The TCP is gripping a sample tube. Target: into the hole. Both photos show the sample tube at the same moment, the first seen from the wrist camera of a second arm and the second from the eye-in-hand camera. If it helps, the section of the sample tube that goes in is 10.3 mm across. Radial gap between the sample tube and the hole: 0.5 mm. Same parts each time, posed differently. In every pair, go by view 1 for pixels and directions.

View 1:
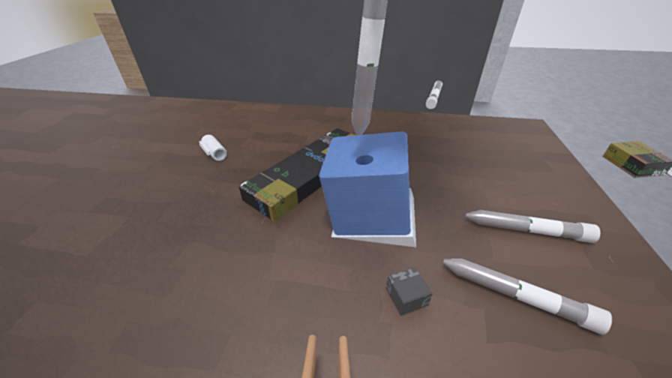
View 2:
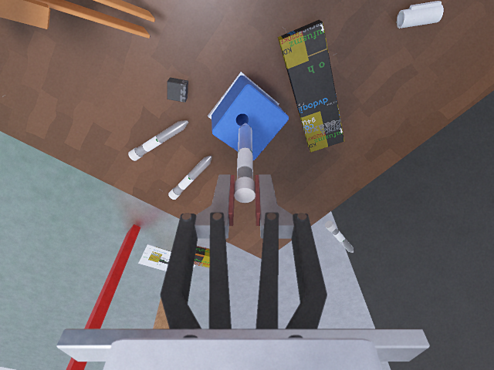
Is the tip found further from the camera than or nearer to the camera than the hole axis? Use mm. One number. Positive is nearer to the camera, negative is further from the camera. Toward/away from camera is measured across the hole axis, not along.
0.0

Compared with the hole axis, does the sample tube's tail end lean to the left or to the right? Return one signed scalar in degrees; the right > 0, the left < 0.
14

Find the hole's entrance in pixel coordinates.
(364, 159)

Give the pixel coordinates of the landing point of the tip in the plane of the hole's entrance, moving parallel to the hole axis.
(362, 160)

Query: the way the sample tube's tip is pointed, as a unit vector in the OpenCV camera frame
[-0.07, 0.79, 0.61]

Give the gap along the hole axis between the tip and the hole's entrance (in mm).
16.8

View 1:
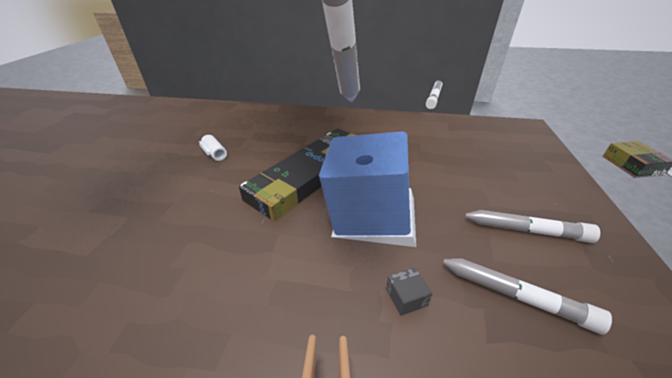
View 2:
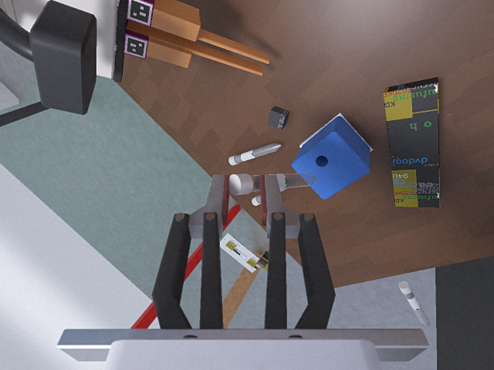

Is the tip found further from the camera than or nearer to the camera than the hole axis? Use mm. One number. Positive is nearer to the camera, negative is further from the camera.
0.9

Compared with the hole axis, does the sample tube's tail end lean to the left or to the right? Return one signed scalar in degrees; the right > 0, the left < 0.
1

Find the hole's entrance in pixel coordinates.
(364, 159)

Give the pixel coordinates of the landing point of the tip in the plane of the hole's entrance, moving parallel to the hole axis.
(360, 161)

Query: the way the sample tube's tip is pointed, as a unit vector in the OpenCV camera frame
[0.13, 0.31, 0.94]

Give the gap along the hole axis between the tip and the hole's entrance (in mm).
39.4
